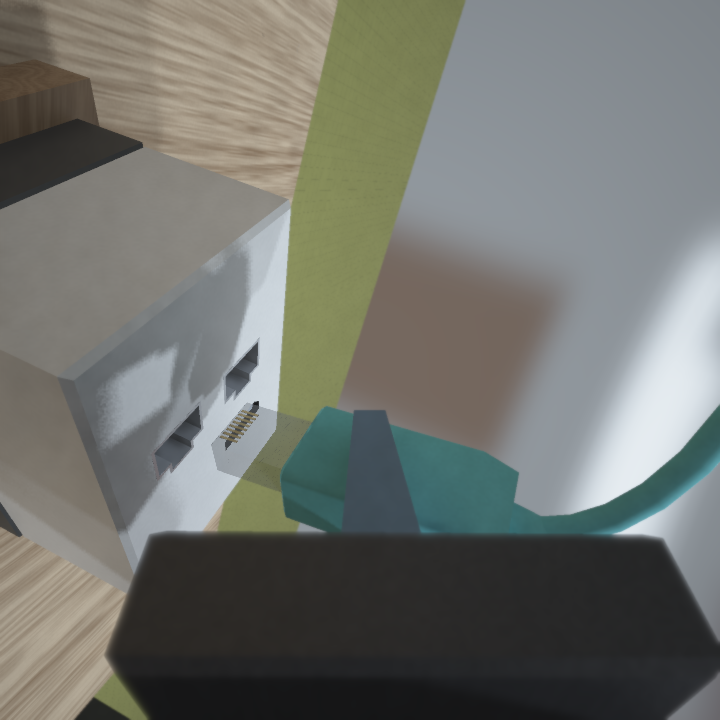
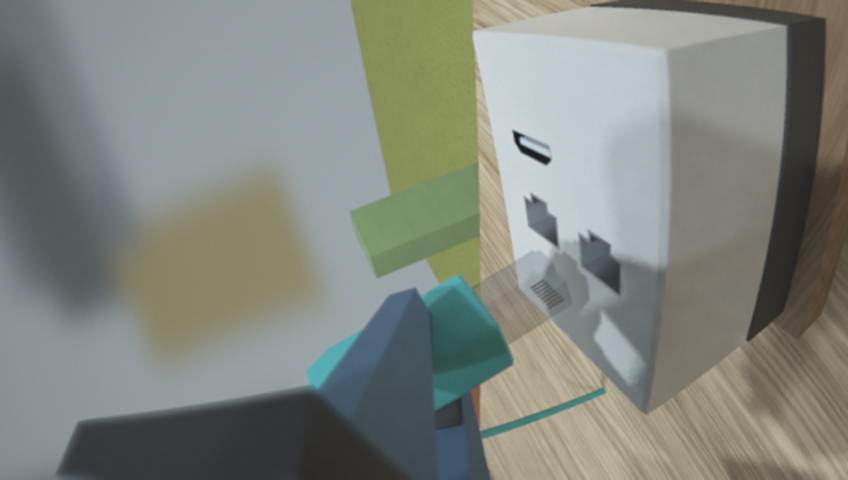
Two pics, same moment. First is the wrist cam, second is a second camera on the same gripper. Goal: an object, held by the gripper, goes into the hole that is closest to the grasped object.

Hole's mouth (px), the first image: (179, 440)
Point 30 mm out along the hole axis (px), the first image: (326, 510)
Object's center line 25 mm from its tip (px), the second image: (440, 344)
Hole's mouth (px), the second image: (600, 265)
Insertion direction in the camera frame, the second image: [0.91, -0.37, 0.19]

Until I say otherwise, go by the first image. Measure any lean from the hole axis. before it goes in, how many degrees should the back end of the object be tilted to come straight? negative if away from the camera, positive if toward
-8.0°

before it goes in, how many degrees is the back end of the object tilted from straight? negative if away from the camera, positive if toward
+8.0°

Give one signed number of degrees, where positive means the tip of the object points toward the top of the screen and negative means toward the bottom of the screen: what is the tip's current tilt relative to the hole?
-6.0
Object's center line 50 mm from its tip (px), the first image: (505, 524)

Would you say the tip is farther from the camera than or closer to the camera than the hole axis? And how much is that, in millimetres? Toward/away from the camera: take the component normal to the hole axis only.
Farther, 1.1 mm
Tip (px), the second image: (552, 276)
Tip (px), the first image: (231, 435)
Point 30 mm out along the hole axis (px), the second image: (458, 333)
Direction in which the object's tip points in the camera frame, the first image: [-0.93, -0.24, 0.27]
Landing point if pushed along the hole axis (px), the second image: (585, 260)
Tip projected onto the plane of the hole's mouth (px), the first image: (194, 417)
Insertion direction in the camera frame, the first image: [-0.91, -0.38, 0.17]

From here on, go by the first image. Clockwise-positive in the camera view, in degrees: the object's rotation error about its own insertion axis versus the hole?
2.9°

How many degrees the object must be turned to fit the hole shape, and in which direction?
2.9° counterclockwise

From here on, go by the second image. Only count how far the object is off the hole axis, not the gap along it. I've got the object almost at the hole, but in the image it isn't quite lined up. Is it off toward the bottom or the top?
top

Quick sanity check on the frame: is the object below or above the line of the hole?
Above
